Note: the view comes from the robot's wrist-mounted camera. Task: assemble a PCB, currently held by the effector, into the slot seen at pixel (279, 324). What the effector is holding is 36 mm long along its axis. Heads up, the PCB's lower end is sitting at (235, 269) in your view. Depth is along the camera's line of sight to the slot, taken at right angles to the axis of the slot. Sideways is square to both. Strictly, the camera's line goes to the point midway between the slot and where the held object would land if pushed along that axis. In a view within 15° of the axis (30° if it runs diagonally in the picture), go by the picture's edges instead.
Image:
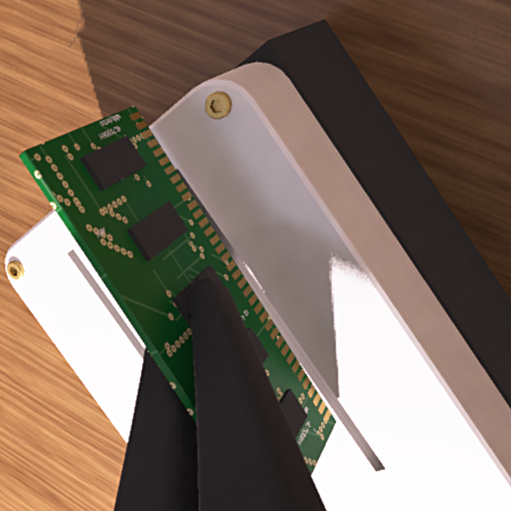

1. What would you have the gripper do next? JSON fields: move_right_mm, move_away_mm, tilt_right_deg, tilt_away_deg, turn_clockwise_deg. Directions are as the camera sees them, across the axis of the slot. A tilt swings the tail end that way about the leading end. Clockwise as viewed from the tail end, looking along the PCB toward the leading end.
{"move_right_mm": 13.6, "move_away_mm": 5.9, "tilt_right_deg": 0, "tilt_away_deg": -1, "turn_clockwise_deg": -2}
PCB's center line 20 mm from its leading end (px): (194, 311)
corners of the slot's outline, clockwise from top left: (171, 177), (179, 171), (384, 466), (373, 469)
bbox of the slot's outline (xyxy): [171, 171, 384, 469]
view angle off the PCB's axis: 31°
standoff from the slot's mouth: 3.1 mm
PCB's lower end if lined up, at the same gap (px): (274, 330)
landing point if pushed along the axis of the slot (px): (241, 263)
